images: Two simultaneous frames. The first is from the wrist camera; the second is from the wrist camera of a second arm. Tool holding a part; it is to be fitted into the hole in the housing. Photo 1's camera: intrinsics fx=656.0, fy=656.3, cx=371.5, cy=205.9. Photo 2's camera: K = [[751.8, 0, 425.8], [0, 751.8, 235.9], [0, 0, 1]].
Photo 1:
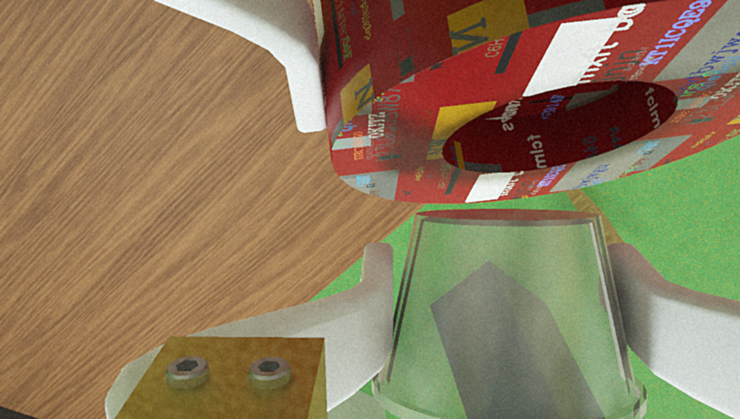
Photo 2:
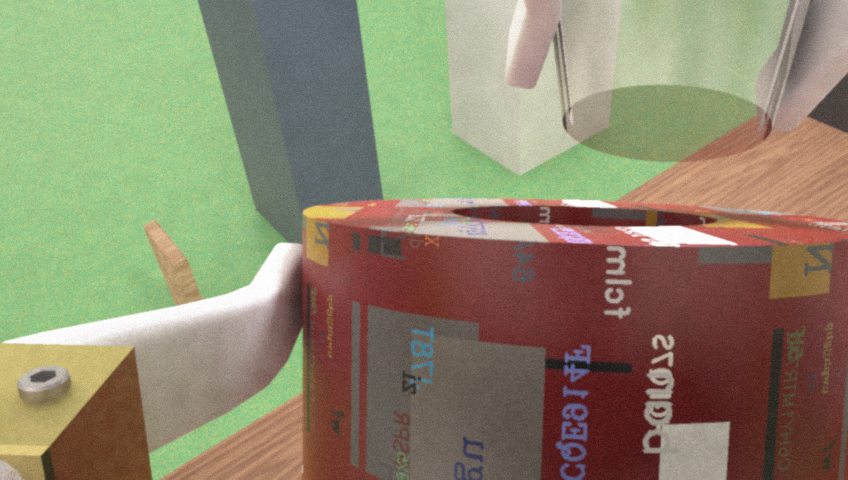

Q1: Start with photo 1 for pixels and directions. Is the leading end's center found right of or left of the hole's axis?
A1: left
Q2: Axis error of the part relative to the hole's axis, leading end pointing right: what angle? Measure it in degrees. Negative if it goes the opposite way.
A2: 11.8
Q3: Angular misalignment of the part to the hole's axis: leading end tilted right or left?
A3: right
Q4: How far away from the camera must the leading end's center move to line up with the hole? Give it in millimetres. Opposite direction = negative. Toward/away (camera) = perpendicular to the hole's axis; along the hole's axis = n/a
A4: 4.7
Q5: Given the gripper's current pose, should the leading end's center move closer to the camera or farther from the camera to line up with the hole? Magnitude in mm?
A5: farther, 4.7 mm
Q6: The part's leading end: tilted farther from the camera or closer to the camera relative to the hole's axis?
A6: closer
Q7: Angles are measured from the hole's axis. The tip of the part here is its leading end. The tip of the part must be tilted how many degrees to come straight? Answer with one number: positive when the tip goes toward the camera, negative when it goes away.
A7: -16.2°
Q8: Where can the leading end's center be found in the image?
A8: [505, 213]
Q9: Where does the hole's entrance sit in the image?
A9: [555, 134]
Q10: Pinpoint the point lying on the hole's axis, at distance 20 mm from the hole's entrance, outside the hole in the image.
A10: [579, 243]
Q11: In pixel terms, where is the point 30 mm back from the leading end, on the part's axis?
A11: [503, 388]
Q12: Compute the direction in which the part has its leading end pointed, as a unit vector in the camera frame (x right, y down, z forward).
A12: [0.00, -1.00, -0.05]
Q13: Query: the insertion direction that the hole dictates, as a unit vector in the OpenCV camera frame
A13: [-0.13, -0.95, 0.27]
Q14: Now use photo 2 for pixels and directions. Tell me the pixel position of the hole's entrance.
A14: [579, 214]
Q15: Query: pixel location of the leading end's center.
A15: [662, 128]
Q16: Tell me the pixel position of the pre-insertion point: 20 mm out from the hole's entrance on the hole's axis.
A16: [584, 84]
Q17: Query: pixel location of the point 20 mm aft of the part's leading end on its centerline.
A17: [672, 10]
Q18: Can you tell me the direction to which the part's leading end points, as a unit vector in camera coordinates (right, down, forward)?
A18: [-0.14, 0.97, -0.22]
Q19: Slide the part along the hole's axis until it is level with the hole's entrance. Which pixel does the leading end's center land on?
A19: [658, 216]
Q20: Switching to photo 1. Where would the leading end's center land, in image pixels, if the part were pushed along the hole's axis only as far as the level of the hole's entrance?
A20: [490, 139]
